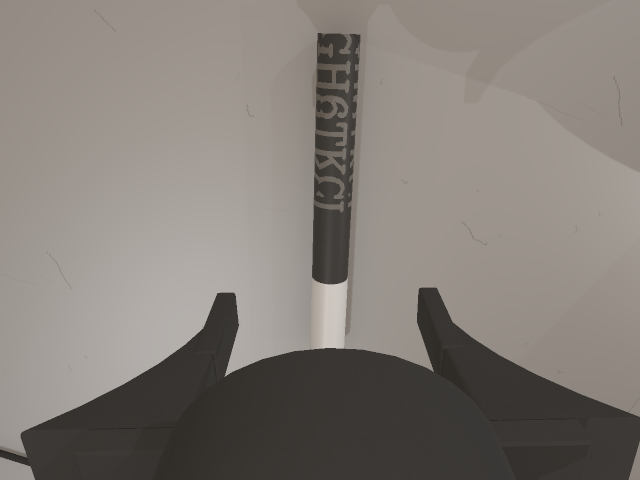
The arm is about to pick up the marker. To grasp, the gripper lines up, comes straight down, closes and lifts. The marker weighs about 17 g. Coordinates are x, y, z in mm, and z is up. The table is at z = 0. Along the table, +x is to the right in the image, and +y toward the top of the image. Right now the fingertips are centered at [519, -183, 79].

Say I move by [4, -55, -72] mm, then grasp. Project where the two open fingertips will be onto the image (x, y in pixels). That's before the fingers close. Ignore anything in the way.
[276, 332] and [388, 329]

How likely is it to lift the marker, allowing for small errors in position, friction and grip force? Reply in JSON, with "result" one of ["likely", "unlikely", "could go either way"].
{"result": "likely"}
